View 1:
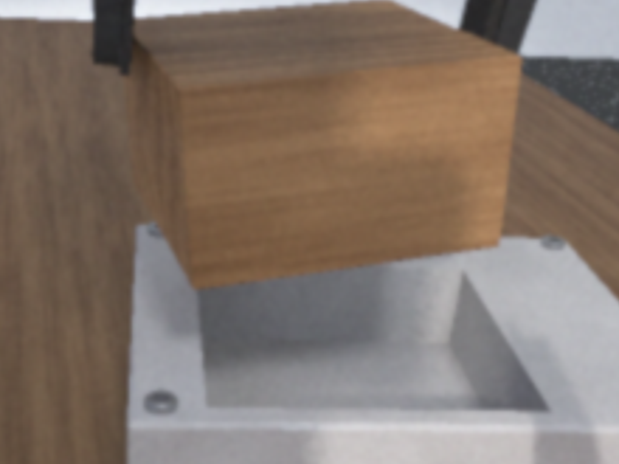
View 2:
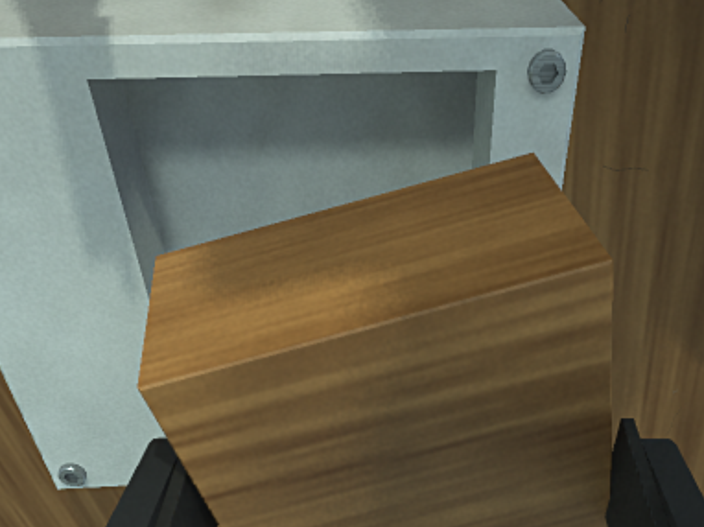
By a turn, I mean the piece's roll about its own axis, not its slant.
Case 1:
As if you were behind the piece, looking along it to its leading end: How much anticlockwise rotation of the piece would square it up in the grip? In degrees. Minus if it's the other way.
-11
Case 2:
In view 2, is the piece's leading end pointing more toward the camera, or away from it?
Away
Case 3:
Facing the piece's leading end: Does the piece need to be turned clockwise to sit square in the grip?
No
